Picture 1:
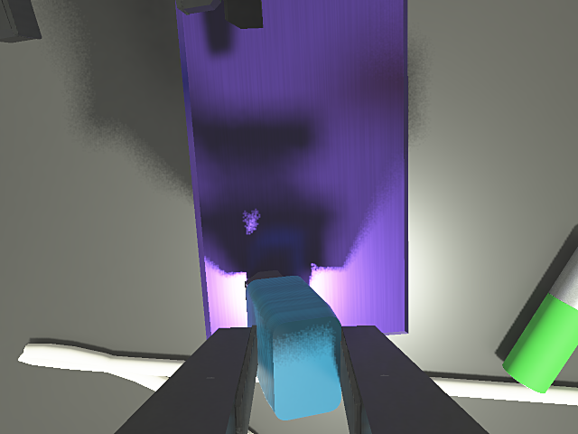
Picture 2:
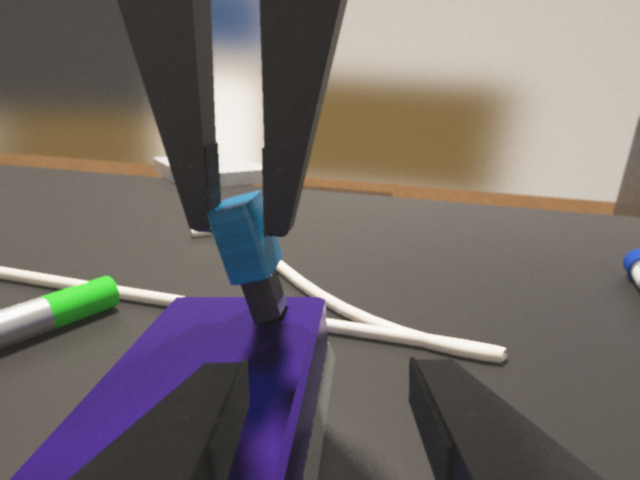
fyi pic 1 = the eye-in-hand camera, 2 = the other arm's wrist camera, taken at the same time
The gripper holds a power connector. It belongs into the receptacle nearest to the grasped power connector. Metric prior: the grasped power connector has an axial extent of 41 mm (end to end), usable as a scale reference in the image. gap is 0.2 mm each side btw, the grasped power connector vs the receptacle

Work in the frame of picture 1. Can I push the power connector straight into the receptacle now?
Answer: Not yet. Swing the power connector's tail end 13 deg left, pivoting on its leading end. Shift the power connector 1 mm farther from the camera. Then guide it straight in.

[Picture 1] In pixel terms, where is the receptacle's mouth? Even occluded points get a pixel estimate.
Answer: (262, 298)

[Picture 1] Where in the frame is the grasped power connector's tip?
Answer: (262, 296)

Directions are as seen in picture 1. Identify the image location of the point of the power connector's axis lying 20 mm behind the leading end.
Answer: (280, 324)

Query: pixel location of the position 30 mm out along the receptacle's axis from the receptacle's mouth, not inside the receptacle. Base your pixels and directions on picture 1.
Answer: (262, 347)

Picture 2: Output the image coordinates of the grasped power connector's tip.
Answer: (271, 311)

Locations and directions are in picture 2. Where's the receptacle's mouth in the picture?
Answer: (272, 313)

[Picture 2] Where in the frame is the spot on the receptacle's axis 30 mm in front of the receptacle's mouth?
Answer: (264, 233)

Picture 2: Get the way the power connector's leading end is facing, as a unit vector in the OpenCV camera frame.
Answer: [0.27, 0.92, 0.28]

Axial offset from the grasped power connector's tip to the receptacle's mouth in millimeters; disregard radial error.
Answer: 1 mm

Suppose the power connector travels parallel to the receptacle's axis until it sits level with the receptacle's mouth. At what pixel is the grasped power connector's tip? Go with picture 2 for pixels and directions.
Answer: (272, 314)

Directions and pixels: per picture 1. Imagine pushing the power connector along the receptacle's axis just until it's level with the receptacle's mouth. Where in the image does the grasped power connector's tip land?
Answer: (262, 295)

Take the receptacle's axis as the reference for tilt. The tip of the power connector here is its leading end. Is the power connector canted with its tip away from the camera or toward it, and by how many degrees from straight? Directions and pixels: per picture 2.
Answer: Tip toward the camera, 3°

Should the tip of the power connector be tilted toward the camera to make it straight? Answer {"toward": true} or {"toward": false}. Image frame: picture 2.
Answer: {"toward": false}
